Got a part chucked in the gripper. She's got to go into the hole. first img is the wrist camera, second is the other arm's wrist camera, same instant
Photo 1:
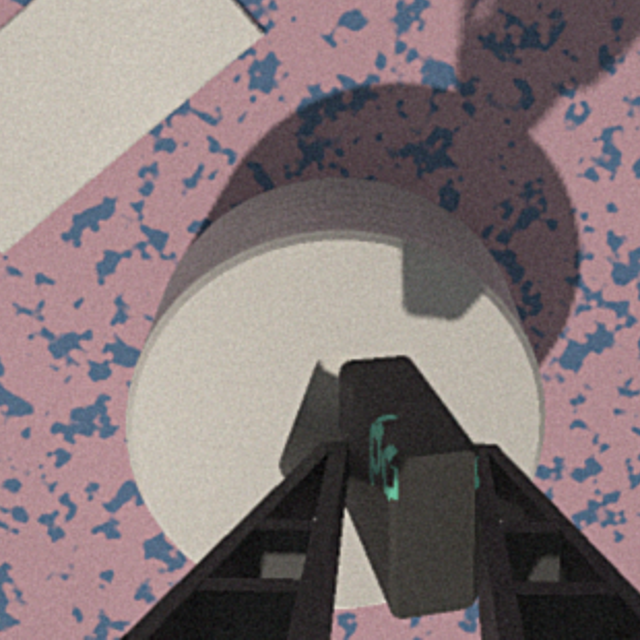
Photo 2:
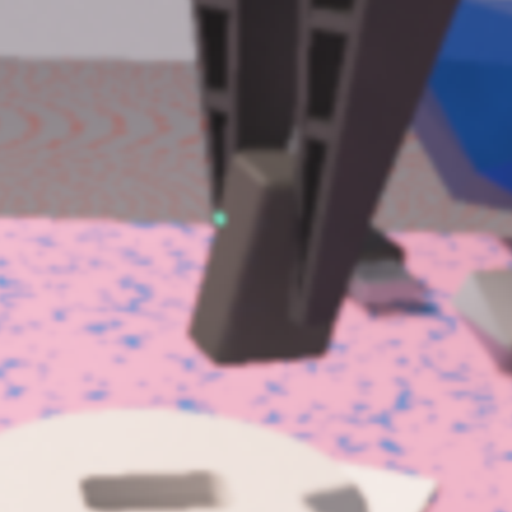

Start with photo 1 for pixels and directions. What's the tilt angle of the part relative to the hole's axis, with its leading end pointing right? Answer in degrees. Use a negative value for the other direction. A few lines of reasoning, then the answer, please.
Leading end at (375, 426)
20 mm back along its center line: (421, 508)
If it were straight, that would be at (382, 529)
The difference has a component of 39.8 px right
At about 10.21 px/mm, that's 39.8 / 10.21 = 3.9 mm
Its rear end leans asin(3.9 / 20) = 11° that way, so its leading end points left
Final answer: -11
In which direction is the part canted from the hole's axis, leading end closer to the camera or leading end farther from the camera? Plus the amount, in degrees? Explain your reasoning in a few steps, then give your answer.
Leading end at (375, 426)
20 mm back along its center line: (421, 508)
If it were straight, that would be at (382, 529)
The difference has a component of 15.7 px closer to the camera
At about 9.02 px/mm, that's 15.7 / 9.02 = 1.7 mm
Its rear end leans asin(1.7 / 20) = 5° that way, so its leading end points farther from the camera
Final answer: farther, 5 degrees
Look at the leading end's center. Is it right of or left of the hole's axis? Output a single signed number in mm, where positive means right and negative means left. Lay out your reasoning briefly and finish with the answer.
Leading end at (375, 426), hole at (338, 425)
Gap along the axis ≈ 19.8 mm
Pushed straight in, it lands at (370, 351)
Its miss has a component of 34.8 px right
Scale that way ≈ 7.53 px/mm
Offset = 34.8 / 7.53 = 4.6 mm
Final answer: 4.6
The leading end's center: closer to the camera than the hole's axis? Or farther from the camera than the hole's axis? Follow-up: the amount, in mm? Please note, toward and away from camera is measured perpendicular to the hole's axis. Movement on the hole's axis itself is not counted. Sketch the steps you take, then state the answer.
Photo 1: leading end at (375, 426), hole at (338, 425)
Photo 2: leading end at (255, 348), hole at (156, 491)
Let g be the gap along the axis, d the offset away from photo 1's camera, and s the offset to the right in photo 1
s ≈ 4.6 mm
In photo 1 it looks 0.2 mm out along the axis: 0.48 g + 0.87 d - 0.03 s = 0.2
In photo 2 it looks 18.5 mm out along the axis: 0.9 g - 0.23 d - 0.37 s = 18.5
Solving: g = 19.8 mm, d = -10.5 mm
Final answer: closer, 10.5 mm
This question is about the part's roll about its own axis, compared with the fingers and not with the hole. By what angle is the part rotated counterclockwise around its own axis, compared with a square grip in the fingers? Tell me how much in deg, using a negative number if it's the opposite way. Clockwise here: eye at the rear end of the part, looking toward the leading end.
1
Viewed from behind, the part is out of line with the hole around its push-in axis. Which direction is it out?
Counterclockwise
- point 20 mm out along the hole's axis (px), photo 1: (338, 511)
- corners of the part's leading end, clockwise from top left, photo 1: (343, 363), (407, 357), (406, 487), (343, 495)
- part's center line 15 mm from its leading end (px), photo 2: (287, 241)
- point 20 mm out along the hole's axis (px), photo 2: (164, 349)
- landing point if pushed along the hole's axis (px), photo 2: (244, 490)
